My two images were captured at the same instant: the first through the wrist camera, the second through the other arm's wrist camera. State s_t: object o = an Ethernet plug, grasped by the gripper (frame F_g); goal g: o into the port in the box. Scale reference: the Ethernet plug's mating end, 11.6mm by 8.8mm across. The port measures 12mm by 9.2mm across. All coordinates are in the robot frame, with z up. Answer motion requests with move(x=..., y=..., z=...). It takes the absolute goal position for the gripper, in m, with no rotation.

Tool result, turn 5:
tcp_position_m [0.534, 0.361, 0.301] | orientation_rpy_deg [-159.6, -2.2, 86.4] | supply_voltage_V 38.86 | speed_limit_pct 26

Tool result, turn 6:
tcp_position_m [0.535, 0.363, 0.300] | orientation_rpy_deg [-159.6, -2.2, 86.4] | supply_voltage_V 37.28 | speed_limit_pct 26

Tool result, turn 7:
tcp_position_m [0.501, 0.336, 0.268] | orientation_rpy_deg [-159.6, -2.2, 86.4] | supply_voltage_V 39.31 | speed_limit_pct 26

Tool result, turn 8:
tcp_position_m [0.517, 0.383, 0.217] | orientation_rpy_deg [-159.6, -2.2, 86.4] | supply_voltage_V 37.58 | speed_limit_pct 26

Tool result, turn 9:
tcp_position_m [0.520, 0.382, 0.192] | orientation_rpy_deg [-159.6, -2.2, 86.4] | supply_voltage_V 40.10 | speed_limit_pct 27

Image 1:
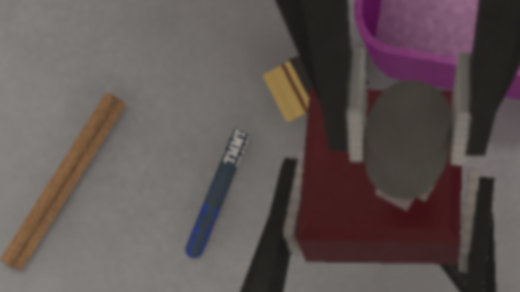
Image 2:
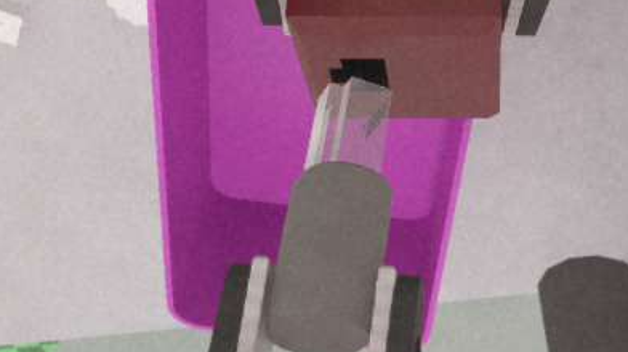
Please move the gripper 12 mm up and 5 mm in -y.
move(x=0.520, y=0.377, z=0.204)
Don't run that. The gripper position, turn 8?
[0.517, 0.383, 0.217]
